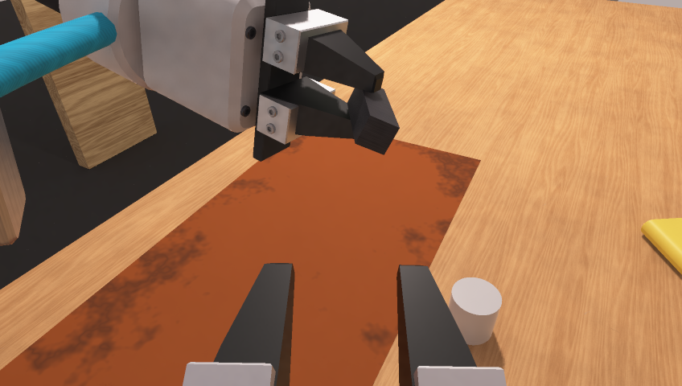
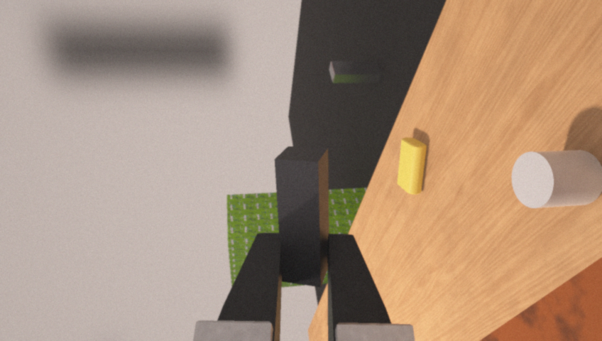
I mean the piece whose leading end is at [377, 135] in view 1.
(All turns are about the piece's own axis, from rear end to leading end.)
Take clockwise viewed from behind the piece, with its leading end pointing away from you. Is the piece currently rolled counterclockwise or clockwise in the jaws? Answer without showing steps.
Counterclockwise
